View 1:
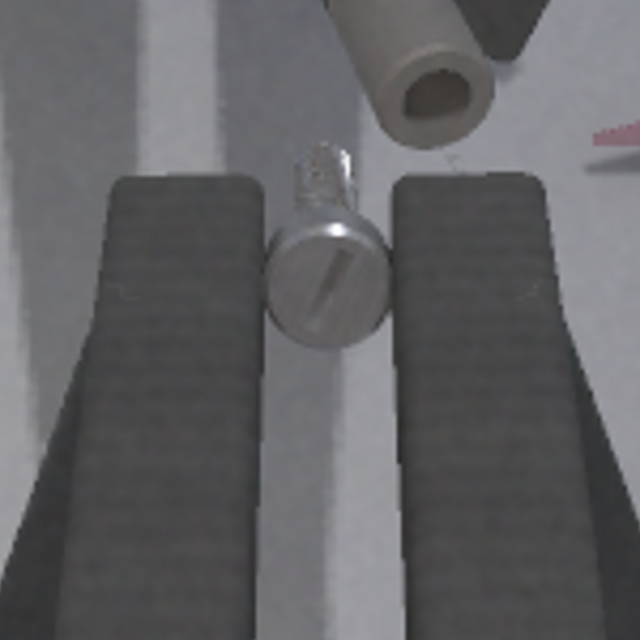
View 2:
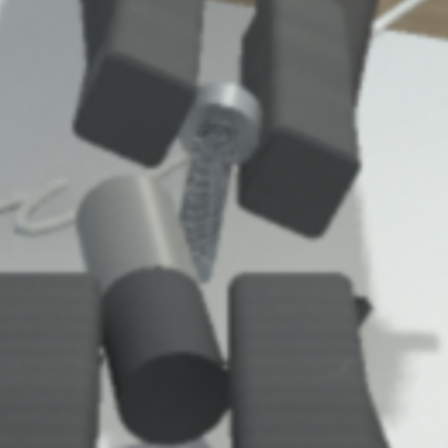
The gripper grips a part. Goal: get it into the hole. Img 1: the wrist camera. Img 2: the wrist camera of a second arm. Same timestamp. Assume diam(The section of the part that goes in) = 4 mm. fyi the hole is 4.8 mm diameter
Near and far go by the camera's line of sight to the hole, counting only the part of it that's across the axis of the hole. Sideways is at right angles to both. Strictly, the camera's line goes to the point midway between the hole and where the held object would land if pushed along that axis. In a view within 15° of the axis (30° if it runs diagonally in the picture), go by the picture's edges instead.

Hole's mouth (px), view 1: (437, 100)
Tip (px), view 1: (323, 169)
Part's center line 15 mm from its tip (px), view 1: (326, 251)
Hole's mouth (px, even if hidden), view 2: (125, 215)
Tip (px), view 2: (190, 270)
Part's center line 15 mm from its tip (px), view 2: (213, 155)
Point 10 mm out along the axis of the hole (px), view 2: (108, 153)
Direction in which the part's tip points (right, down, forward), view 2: [-0.15, 0.61, -0.78]
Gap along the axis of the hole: 0.8 mm
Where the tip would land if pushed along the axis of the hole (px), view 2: (191, 276)
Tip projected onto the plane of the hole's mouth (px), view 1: (321, 162)

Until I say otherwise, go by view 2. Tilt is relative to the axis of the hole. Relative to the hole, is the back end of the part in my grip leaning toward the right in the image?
Yes

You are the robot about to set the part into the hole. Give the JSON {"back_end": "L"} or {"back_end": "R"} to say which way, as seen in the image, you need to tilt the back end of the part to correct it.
{"back_end": "L"}

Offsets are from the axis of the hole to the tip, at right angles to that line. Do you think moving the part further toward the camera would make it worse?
No

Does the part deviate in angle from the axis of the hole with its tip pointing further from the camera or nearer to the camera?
Further

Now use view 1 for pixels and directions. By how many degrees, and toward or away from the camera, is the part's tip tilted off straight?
20.1 degrees, away from the camera.

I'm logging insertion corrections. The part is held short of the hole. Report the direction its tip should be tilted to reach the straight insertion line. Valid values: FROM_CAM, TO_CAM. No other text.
TO_CAM

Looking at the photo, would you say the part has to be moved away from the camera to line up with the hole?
No

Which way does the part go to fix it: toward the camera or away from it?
Toward the camera, 0.6 mm.
